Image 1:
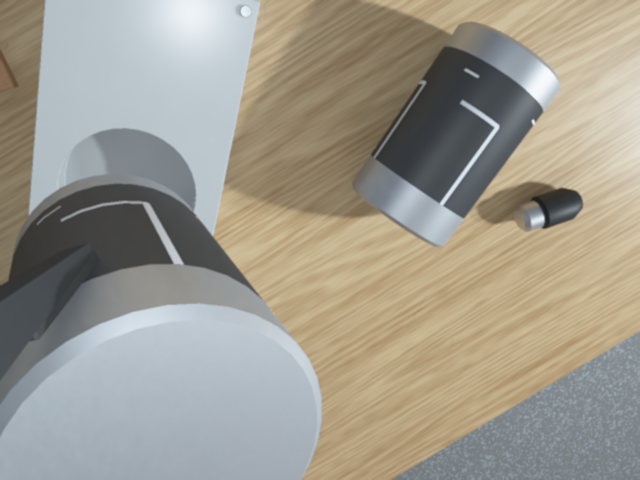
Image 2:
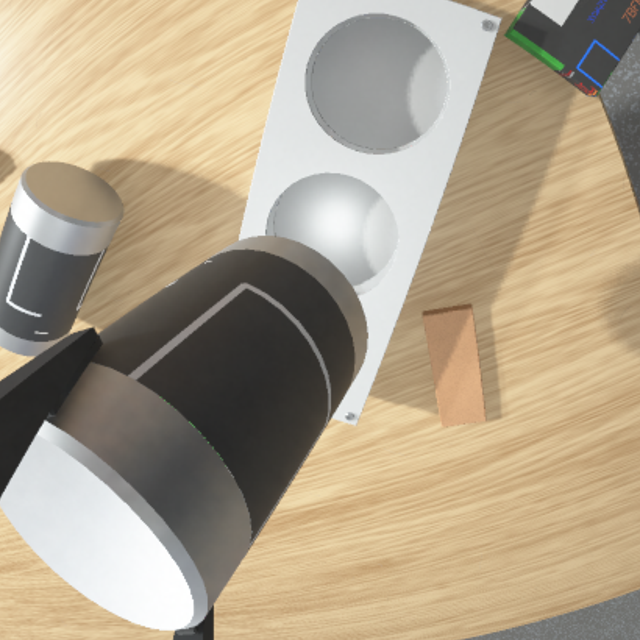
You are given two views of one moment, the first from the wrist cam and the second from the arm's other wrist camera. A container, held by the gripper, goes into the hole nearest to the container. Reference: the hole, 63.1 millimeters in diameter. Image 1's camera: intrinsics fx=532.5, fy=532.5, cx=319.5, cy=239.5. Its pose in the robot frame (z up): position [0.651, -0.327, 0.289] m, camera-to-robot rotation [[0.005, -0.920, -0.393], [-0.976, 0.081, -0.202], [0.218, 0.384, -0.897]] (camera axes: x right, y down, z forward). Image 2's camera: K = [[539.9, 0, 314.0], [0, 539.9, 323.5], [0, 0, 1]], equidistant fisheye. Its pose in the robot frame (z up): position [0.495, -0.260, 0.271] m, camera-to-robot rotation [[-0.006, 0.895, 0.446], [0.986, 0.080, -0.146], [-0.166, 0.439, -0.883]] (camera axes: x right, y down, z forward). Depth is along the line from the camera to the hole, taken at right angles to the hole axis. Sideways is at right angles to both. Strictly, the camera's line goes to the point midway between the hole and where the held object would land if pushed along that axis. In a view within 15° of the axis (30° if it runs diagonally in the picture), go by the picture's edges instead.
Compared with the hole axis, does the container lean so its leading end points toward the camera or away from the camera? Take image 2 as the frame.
Toward
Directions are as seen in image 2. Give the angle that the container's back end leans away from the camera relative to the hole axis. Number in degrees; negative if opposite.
+7
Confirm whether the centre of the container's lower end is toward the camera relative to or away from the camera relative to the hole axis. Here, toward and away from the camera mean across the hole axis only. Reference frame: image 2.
Away
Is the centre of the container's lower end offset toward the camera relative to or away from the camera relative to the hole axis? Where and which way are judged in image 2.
Away
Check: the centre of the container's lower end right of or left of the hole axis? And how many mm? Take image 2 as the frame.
Left, 3.2 mm
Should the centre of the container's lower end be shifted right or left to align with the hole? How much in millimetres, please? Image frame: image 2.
Right, 3.2 mm
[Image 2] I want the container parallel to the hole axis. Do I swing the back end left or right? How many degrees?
Right, 11°
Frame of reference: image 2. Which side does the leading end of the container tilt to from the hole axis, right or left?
Right
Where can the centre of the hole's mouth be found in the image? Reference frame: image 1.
(128, 194)
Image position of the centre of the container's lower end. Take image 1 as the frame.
(116, 260)
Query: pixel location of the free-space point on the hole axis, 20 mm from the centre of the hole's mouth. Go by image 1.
(124, 207)
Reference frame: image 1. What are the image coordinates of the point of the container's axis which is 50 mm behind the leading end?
(135, 330)
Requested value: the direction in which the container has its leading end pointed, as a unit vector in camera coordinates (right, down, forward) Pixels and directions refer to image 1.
[-0.42, -0.33, 0.85]
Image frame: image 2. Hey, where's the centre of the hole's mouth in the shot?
(331, 238)
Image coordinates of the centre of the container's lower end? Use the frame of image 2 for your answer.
(281, 321)
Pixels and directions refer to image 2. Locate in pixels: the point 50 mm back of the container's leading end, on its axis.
(200, 405)
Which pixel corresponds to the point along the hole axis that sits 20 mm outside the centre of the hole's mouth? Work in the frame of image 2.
(324, 252)
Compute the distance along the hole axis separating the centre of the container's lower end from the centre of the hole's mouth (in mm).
83.7 mm
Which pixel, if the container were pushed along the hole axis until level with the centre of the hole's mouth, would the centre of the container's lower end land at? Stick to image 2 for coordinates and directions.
(320, 244)
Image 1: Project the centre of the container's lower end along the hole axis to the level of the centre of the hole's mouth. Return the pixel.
(138, 187)
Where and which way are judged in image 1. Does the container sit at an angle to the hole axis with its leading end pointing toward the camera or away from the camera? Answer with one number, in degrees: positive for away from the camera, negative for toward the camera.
+7
